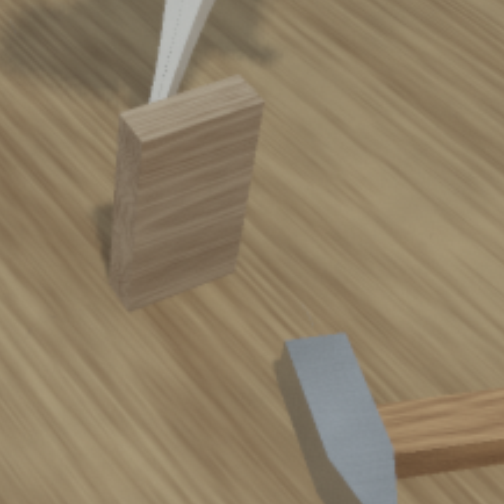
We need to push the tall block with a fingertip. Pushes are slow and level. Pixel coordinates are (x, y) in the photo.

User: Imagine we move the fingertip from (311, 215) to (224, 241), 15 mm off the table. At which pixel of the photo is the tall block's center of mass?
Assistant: (181, 198)

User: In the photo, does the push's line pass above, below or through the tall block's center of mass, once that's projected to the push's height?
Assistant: Through it

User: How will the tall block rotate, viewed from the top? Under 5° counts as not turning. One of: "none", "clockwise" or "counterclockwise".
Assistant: none
